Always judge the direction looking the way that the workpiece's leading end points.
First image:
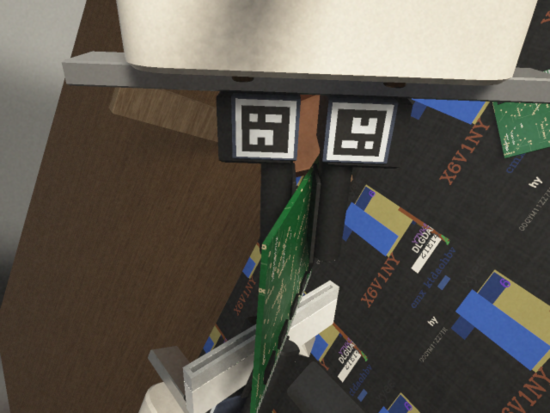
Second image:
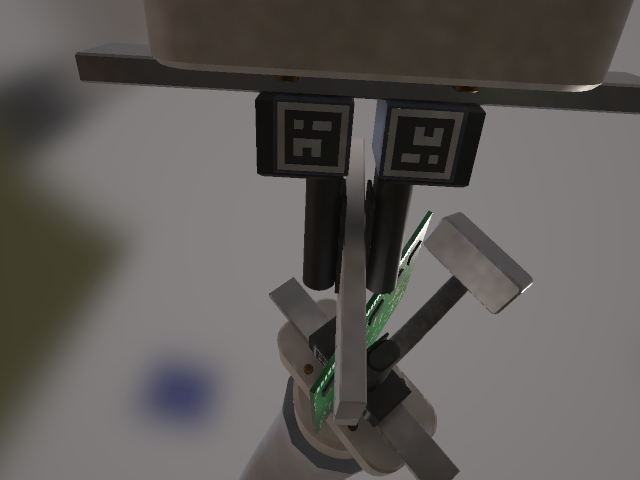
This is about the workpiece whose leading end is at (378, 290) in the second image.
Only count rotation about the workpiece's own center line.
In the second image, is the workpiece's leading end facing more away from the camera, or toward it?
Toward
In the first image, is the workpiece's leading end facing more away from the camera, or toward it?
Away
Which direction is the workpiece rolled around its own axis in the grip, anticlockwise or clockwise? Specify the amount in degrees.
17° clockwise
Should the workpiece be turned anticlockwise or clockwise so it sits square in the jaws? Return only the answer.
Anticlockwise
